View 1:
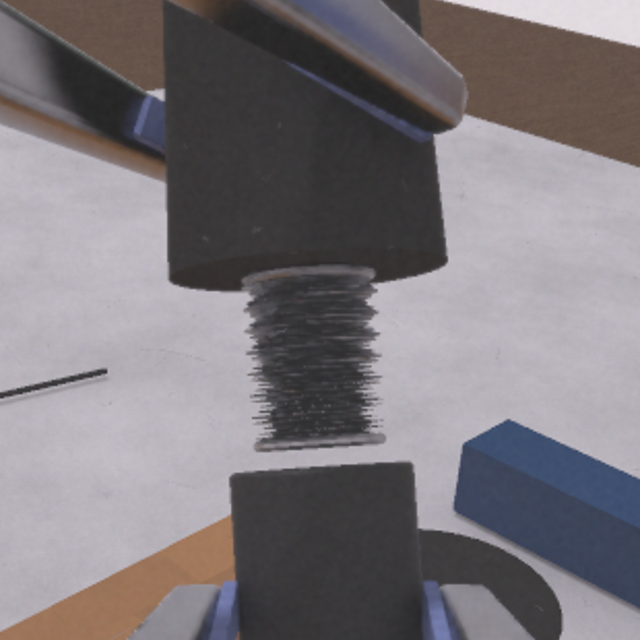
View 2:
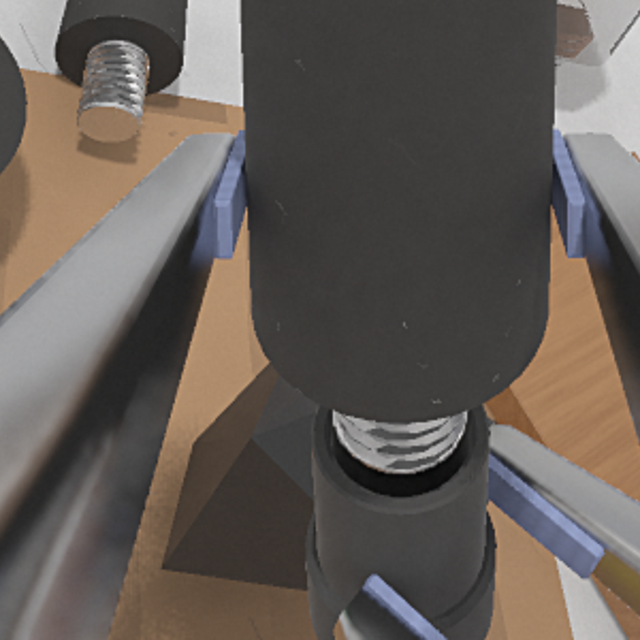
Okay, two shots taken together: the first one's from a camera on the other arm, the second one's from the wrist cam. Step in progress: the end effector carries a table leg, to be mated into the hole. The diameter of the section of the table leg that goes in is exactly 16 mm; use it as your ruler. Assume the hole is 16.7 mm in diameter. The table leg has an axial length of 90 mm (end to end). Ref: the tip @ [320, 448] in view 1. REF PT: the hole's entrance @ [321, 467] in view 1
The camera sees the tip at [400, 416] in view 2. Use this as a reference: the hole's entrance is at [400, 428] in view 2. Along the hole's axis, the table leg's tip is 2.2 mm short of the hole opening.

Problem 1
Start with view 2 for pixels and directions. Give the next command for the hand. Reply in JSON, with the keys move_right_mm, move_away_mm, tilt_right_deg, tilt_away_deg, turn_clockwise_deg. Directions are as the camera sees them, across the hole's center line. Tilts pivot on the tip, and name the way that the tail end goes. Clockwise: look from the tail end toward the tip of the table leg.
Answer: {"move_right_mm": 0.0, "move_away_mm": 0.0, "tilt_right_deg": 0, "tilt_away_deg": 0, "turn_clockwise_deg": 0}
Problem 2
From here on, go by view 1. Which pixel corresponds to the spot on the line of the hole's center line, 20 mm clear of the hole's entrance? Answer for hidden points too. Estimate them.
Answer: [309, 295]
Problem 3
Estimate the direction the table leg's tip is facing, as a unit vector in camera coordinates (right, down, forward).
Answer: [0.07, 0.99, -0.08]
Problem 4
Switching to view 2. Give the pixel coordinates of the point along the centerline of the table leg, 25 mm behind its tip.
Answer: [399, 264]
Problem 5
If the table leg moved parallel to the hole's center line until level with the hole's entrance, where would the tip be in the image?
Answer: [400, 428]
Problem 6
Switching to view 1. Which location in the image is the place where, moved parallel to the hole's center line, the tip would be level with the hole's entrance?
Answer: [321, 467]
